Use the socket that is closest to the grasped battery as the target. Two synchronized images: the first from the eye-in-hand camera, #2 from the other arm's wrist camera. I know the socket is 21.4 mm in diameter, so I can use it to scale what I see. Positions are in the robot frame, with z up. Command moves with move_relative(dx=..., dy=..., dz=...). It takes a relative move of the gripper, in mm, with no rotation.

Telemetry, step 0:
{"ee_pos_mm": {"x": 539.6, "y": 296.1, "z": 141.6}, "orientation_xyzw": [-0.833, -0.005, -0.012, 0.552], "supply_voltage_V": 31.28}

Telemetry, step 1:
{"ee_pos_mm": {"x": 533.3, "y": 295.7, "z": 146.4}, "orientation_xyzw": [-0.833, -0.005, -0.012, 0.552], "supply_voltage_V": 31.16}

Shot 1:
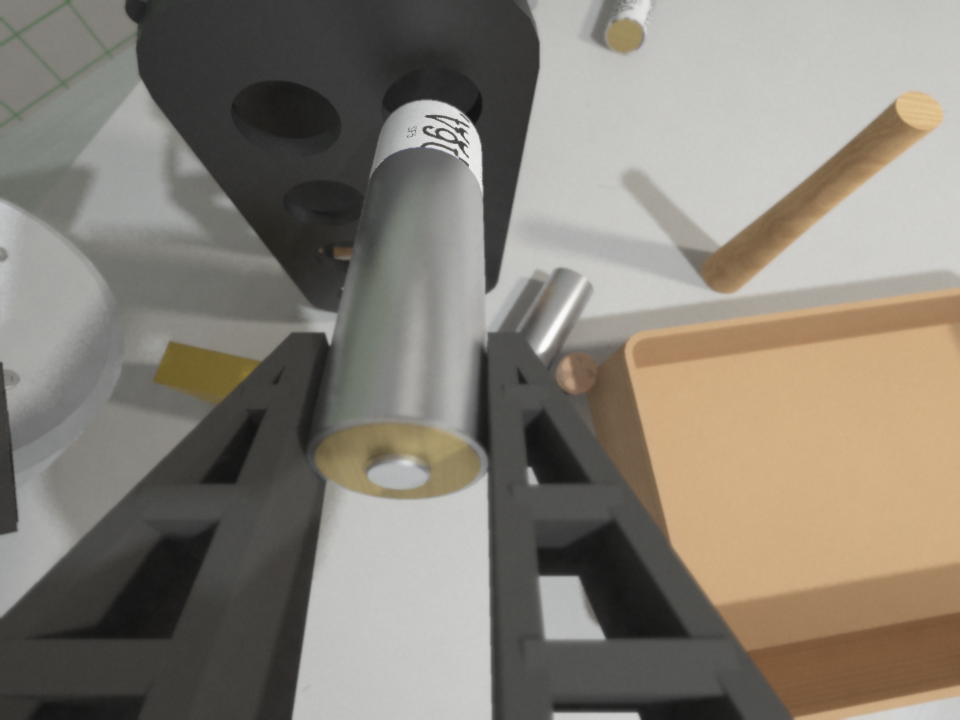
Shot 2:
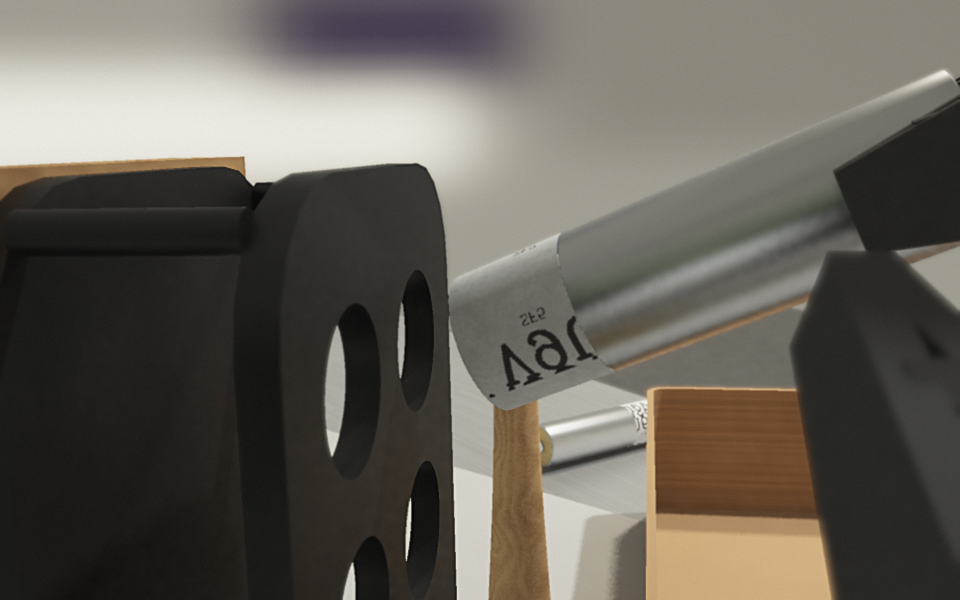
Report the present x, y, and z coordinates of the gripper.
{"x": 533.3, "y": 295.7, "z": 146.4}
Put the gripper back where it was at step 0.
move_relative(dx=6.3, dy=0.4, dz=-4.8)
